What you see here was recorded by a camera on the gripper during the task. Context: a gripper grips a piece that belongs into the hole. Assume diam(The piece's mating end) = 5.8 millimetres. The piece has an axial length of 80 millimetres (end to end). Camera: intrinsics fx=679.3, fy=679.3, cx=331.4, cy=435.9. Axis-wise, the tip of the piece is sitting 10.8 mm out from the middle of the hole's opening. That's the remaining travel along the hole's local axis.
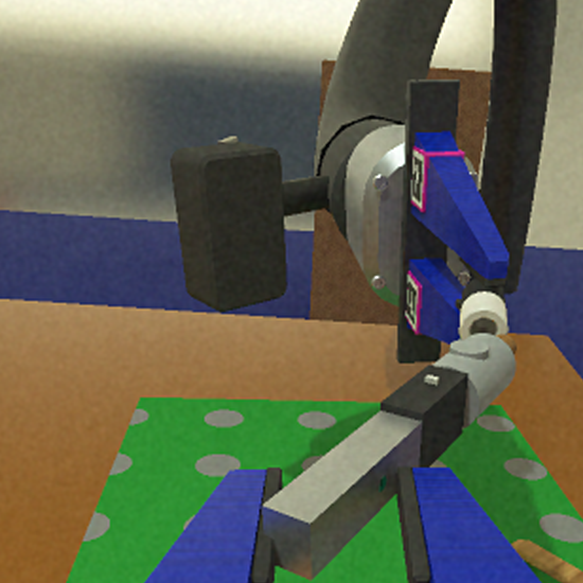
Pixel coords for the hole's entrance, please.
x=483, y=331
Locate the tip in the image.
x=503, y=346
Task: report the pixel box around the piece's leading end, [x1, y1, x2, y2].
[490, 333, 516, 359]
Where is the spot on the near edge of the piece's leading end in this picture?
x=503, y=333
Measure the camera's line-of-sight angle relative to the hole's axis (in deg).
21 degrees
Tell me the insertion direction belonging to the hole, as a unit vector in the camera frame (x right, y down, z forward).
[0.18, -0.50, 0.85]
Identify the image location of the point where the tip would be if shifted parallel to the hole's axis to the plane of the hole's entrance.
x=502, y=328
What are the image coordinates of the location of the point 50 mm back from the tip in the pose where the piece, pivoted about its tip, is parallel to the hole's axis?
x=513, y=474
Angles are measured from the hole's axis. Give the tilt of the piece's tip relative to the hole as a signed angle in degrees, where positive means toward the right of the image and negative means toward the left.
+21°
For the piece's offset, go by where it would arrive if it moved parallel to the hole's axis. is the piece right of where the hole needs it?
yes
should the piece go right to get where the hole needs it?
no
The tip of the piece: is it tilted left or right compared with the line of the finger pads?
right
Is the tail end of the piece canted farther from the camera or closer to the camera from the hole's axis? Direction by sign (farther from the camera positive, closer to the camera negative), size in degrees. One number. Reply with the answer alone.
-5
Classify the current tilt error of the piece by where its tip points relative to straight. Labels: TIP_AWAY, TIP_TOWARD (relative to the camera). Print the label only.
TIP_AWAY
